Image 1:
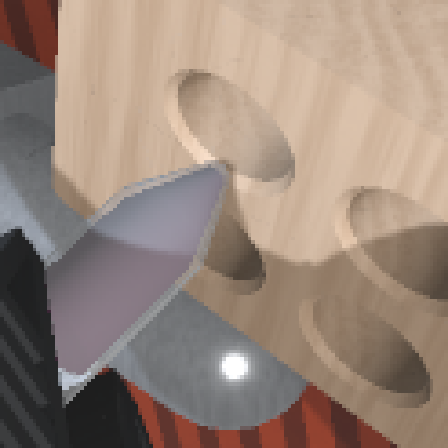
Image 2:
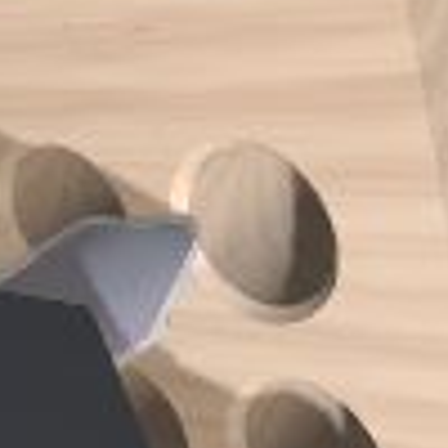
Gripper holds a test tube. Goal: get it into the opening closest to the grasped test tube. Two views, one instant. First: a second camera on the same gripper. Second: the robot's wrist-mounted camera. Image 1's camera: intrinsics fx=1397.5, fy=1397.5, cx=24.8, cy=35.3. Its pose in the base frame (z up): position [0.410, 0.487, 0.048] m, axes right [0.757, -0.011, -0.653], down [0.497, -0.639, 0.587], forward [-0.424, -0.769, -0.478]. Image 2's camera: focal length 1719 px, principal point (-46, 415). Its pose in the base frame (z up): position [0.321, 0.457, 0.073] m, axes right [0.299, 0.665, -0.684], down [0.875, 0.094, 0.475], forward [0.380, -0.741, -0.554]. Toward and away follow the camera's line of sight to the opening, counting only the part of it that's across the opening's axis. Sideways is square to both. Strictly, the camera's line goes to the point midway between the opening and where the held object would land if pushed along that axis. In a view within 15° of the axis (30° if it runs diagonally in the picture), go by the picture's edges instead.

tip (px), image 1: (219, 171)
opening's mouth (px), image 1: (227, 134)
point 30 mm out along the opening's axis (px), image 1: (41, 331)
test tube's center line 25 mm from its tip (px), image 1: (67, 318)
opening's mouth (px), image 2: (251, 233)
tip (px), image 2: (187, 233)
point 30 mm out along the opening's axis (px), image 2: (8, 405)
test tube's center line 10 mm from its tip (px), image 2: (117, 281)
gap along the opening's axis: 0.2 mm
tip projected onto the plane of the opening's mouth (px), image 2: (189, 232)
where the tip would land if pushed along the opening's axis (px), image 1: (220, 170)

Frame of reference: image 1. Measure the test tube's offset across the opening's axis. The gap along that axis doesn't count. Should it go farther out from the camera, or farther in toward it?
Farther in toward the camera, 6.3 mm.

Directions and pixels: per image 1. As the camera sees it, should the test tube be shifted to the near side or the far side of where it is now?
the near side

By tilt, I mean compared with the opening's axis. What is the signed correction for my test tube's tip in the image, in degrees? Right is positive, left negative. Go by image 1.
-3°

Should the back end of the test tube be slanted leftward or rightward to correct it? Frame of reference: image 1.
It should be slanted rightward.

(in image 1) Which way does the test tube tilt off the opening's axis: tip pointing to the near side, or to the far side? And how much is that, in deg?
far side, 2°

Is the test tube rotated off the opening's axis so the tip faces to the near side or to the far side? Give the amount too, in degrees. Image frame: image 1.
far side, 2°
